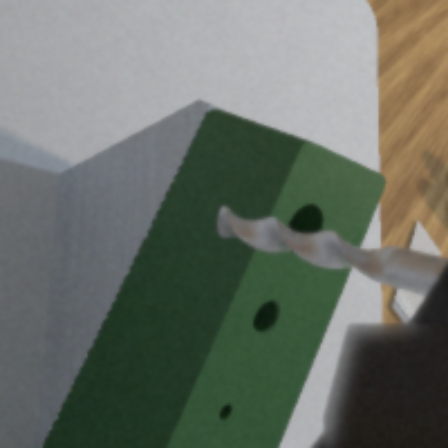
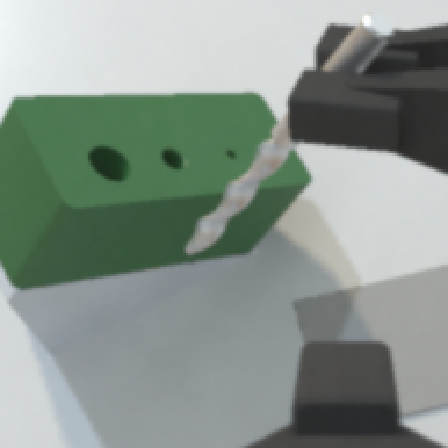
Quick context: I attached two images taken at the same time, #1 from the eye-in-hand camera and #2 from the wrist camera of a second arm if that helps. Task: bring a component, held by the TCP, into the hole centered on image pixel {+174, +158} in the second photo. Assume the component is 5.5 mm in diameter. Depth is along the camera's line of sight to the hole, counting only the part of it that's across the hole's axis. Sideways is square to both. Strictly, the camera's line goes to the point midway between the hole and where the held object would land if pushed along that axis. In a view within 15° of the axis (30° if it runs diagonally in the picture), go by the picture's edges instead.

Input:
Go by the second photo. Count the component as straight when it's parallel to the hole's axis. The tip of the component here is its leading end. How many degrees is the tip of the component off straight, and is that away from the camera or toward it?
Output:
8.7°, away from the camera
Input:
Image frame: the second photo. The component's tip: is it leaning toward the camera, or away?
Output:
away
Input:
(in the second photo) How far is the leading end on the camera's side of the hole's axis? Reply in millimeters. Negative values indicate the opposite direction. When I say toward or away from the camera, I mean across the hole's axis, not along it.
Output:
28.3
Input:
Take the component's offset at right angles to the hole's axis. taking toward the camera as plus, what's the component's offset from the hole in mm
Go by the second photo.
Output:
+28.3 mm
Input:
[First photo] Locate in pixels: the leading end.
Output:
[223, 221]
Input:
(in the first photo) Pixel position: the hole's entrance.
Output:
[266, 317]
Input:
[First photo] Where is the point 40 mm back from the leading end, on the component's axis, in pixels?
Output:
[394, 266]
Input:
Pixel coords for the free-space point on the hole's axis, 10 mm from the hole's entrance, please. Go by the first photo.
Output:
[301, 336]
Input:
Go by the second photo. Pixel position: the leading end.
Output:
[193, 246]
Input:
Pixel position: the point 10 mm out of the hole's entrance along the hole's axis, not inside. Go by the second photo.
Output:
[194, 130]
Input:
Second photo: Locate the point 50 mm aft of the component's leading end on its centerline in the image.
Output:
[310, 107]
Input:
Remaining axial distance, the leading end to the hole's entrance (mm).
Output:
7.5 mm
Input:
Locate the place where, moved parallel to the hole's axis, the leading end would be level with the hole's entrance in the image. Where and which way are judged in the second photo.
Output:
[177, 266]
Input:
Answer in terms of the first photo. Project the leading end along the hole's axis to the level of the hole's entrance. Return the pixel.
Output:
[197, 209]
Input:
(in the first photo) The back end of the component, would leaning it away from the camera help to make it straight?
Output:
Yes
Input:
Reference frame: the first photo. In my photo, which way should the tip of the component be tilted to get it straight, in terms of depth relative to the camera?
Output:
Toward the camera
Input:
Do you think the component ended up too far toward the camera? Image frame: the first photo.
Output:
Yes
